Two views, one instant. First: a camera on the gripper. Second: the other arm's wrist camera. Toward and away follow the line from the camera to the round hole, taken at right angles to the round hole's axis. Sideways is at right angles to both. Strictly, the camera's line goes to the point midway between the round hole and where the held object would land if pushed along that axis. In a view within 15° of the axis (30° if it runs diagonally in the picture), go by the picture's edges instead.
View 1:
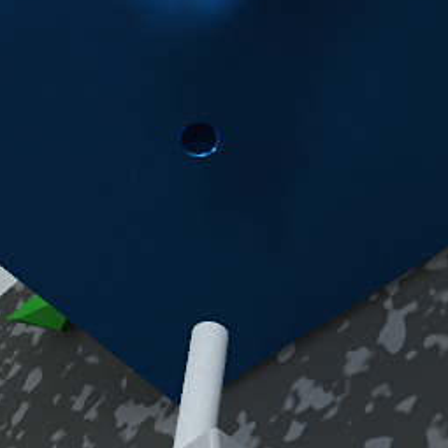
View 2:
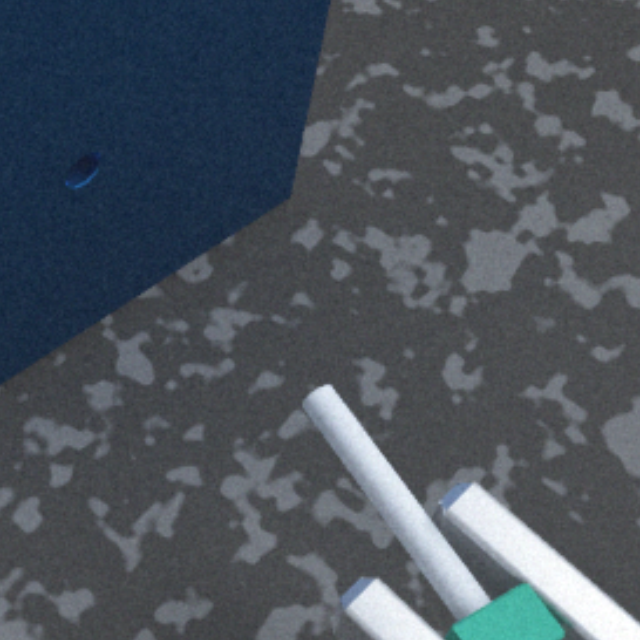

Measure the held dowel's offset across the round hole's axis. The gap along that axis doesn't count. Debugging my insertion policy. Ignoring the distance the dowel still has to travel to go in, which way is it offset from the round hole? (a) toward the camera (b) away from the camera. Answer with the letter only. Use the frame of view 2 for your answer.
b

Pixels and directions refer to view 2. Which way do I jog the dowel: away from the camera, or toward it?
toward

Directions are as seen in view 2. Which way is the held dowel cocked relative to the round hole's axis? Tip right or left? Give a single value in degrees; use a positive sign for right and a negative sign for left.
6.7

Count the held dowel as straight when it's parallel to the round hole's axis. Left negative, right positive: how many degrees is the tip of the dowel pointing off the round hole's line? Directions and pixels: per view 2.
6.7°
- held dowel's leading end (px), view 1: (210, 334)
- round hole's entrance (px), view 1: (198, 139)
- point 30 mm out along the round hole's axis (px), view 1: (194, 227)
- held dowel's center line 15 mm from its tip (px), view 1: (199, 409)
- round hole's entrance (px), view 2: (83, 170)
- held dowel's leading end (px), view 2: (316, 396)
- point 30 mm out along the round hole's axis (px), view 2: (186, 280)
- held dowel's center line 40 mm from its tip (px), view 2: (465, 598)
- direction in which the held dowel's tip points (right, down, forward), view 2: [-0.49, -0.75, 0.44]
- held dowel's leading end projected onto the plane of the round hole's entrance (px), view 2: (99, 165)
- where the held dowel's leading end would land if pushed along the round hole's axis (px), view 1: (215, 133)
